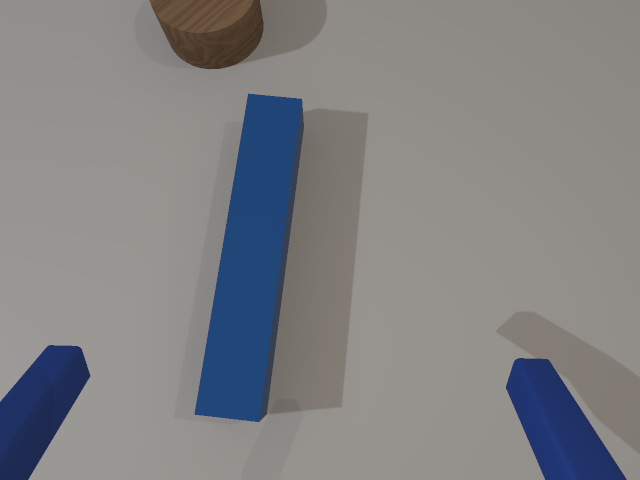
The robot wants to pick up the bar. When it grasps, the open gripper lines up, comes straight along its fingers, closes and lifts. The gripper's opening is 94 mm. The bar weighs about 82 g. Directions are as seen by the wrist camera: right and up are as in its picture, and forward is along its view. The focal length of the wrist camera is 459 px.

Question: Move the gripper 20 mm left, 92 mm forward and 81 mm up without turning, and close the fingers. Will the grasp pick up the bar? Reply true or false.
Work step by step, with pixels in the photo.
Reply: Open fingertips: (149, 113) and (372, 118)
Their height above the table: 39 mm
Way in: clear.
Between the pads: nothing. They close 13 mm short of it.
Answer: false

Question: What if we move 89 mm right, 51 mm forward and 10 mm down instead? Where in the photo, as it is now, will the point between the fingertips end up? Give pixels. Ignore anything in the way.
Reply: (572, 355)
